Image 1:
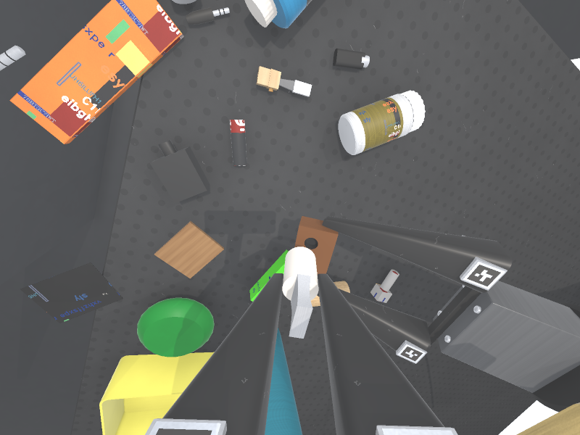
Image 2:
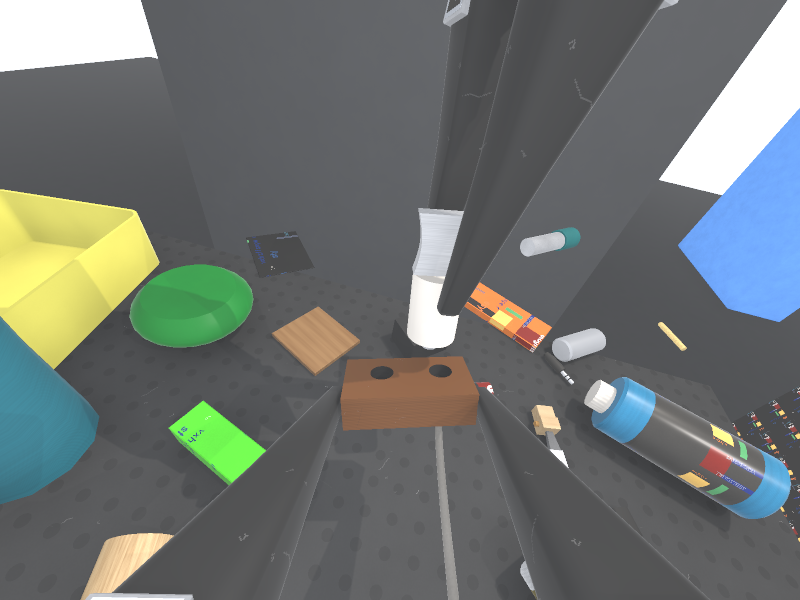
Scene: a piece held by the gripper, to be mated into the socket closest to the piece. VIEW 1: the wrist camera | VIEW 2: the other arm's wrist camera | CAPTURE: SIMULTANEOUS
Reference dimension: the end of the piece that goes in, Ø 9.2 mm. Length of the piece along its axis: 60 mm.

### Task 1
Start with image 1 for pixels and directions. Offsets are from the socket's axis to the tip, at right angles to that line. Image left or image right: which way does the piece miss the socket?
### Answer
Image left
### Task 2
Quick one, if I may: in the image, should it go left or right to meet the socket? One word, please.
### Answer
right
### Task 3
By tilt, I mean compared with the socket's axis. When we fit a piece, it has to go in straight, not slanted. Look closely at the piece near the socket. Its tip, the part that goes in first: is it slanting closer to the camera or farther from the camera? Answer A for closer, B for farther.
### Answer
B
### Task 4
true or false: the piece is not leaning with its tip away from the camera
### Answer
false
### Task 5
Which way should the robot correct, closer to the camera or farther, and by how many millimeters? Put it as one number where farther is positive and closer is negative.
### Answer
-4.7 mm
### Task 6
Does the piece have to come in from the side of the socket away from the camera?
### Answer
Yes
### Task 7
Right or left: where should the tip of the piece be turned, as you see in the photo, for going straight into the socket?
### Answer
right
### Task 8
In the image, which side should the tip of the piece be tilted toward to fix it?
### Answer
Right
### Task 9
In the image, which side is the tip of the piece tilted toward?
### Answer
Left
